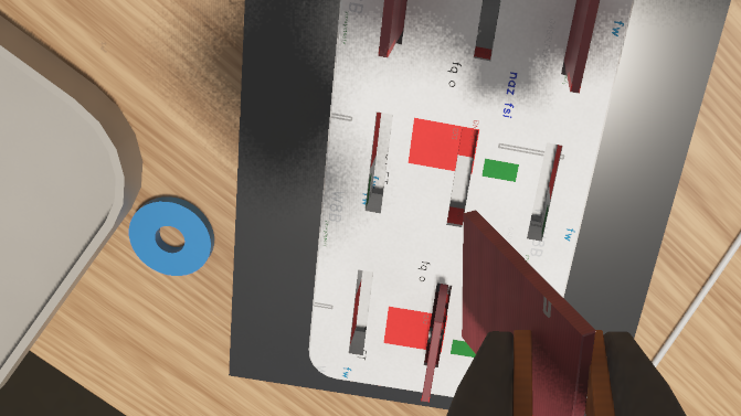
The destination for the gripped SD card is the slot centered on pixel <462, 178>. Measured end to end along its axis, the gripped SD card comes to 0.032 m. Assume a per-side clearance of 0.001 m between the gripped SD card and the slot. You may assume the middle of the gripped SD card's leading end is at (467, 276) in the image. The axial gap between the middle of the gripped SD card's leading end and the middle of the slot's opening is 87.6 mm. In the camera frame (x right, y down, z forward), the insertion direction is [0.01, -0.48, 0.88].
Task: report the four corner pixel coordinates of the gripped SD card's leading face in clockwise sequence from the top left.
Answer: (462, 212), (475, 209), (472, 332), (461, 336)

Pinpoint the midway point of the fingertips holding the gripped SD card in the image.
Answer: (557, 358)

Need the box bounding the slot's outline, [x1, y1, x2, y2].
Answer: [446, 127, 478, 227]

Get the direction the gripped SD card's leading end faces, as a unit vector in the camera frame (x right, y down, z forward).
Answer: [-0.50, -0.56, 0.66]

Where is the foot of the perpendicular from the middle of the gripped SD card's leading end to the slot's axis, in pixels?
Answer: (433, 360)

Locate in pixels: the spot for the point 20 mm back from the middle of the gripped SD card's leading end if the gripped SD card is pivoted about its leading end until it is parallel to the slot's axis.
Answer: (460, 339)

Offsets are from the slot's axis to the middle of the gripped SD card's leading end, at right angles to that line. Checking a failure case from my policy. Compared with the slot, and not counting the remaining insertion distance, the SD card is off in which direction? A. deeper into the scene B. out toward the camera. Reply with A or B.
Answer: B

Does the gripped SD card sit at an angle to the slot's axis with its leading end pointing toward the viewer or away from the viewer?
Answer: toward

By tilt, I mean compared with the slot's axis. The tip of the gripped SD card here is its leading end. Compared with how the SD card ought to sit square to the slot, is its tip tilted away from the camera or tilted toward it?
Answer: Toward it

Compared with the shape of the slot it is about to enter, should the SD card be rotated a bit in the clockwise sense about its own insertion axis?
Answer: Yes

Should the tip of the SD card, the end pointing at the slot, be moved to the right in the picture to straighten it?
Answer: Yes

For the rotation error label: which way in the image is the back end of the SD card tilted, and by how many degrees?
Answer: Right, 32°
